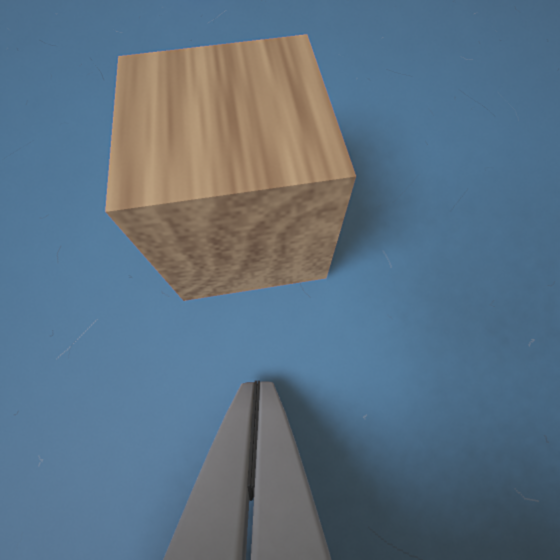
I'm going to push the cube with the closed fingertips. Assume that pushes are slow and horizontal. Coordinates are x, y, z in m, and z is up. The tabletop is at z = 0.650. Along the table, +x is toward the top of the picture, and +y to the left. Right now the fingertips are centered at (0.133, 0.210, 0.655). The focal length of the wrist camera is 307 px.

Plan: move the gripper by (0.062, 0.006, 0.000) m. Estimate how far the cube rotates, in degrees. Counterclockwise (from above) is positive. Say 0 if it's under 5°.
0

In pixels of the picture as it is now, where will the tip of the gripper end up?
(248, 245)

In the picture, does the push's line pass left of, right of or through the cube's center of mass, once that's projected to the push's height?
Through it

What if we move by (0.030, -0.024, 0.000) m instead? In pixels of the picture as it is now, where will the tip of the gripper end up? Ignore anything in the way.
(317, 312)

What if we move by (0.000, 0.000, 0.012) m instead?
(255, 384)

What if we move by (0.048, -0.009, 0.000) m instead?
(280, 273)
